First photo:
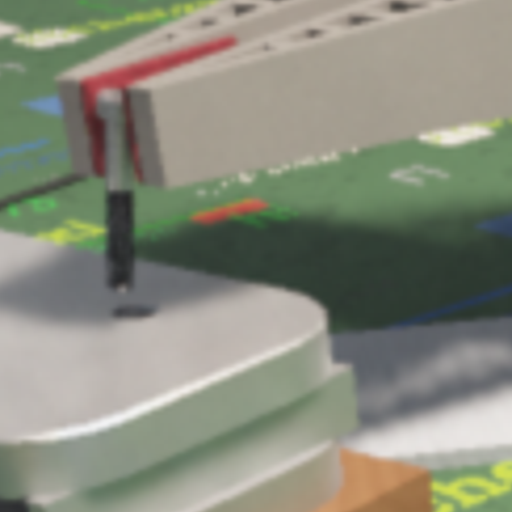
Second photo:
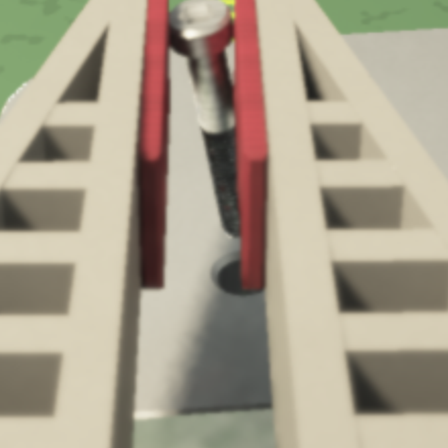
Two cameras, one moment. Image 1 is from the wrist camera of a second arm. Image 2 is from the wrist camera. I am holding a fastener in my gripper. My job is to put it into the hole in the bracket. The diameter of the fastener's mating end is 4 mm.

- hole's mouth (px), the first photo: (135, 311)
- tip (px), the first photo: (119, 286)
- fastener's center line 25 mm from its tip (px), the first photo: (120, 105)
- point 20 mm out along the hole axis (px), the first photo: (116, 168)
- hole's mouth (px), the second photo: (243, 272)
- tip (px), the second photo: (240, 225)
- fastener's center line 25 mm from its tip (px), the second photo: (200, 26)
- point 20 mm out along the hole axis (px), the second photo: (237, 109)
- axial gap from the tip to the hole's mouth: 4.2 mm
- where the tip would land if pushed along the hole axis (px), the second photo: (242, 257)
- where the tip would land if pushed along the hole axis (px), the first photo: (123, 316)
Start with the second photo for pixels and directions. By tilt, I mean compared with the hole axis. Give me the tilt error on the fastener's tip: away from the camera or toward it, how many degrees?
Away from the camera, 4°
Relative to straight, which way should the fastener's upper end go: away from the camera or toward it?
Its upper end should go away from the camera.
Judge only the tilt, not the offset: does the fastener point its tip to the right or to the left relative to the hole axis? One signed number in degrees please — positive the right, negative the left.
7
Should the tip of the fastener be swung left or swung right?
It should be swung left.
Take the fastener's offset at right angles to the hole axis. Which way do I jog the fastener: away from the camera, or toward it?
toward
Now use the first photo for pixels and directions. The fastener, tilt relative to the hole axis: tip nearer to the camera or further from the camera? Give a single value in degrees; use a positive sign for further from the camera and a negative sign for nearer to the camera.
3
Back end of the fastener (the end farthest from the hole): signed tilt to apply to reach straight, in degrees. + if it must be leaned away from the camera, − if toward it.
3°
